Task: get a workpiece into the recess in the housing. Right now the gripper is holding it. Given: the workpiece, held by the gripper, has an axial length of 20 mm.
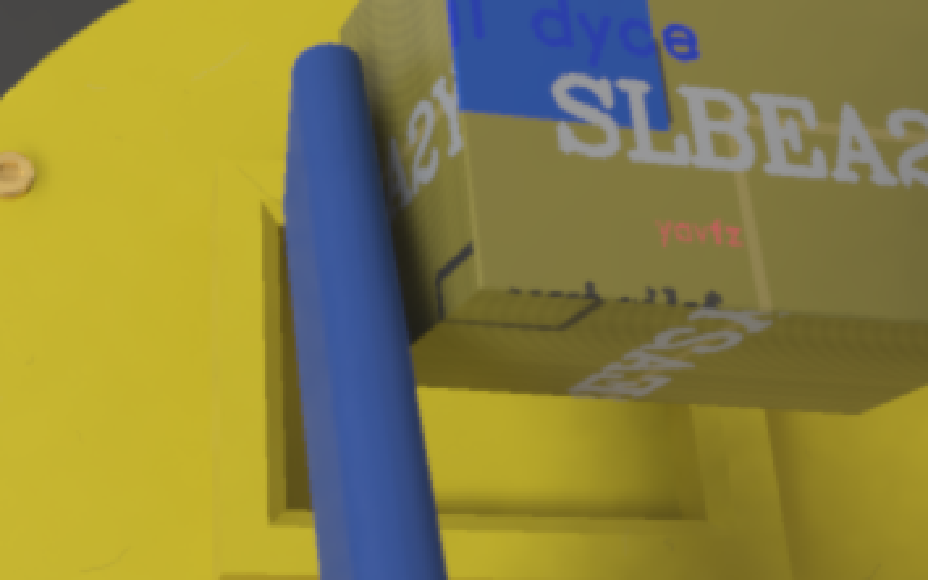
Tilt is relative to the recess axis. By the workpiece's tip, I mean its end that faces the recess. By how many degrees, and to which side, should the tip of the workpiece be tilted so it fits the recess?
11° to the right
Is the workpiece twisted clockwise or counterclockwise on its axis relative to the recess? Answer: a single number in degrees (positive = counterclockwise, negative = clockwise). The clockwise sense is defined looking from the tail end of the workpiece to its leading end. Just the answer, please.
1
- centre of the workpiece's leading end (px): [592, 219]
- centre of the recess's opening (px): [488, 359]
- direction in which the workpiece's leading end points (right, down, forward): [-0.21, 0.41, 0.89]
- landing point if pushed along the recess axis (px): [488, 359]
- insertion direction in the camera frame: [-0.01, 0.42, 0.91]
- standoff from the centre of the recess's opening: 36 mm
